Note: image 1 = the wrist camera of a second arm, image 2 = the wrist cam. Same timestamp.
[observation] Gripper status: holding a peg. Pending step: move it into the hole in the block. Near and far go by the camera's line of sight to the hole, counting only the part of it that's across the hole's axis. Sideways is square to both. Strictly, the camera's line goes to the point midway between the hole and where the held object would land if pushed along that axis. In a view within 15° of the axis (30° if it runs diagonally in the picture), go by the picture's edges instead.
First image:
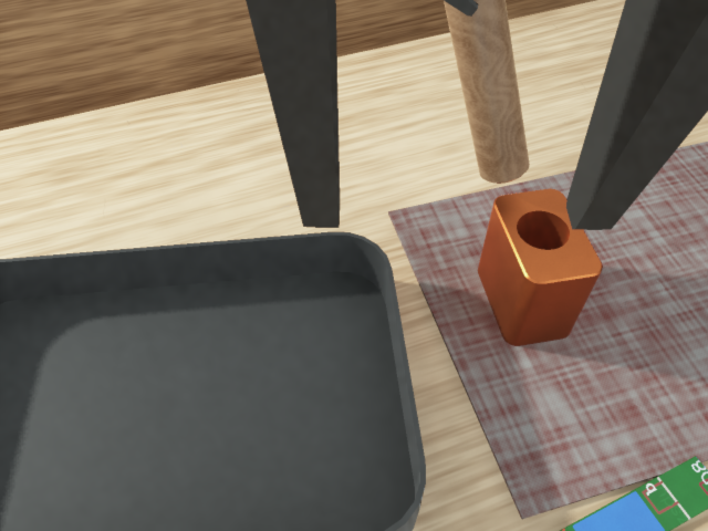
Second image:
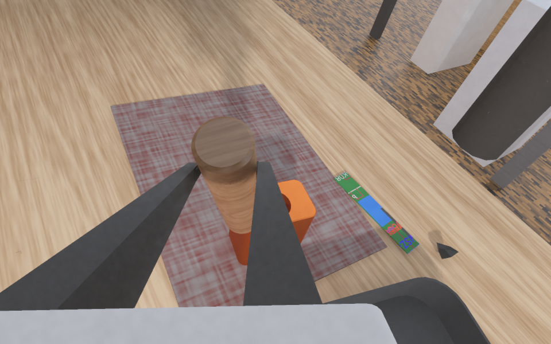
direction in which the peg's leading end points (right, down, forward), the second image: [-0.02, 0.38, 0.93]
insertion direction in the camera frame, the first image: [0.01, 0.62, 0.79]
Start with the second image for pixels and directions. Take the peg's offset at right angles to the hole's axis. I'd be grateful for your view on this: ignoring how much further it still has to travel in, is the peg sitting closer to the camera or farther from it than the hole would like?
closer
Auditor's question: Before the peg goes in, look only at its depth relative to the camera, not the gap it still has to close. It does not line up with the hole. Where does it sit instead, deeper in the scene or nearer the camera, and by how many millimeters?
Nearer the camera, 29 mm
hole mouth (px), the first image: (543, 229)
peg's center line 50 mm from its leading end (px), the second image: (237, 195)
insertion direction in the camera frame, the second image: [-0.19, 0.65, 0.74]
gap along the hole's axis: 13 mm
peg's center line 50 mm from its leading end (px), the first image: (489, 87)
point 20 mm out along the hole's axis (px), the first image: (552, 203)
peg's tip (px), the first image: (504, 171)
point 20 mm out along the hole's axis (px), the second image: (279, 189)
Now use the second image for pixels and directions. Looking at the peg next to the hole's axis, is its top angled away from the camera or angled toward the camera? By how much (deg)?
toward, 21°
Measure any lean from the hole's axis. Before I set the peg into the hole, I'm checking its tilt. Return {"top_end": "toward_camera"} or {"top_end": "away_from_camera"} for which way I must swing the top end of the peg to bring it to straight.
{"top_end": "away_from_camera"}
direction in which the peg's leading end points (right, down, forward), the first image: [0.30, 0.75, 0.59]
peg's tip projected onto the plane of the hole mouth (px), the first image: (500, 188)
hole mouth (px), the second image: (274, 204)
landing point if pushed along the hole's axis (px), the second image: (240, 225)
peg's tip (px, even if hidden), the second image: (242, 216)
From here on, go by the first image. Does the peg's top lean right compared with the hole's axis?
no
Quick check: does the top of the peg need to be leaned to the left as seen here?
No.
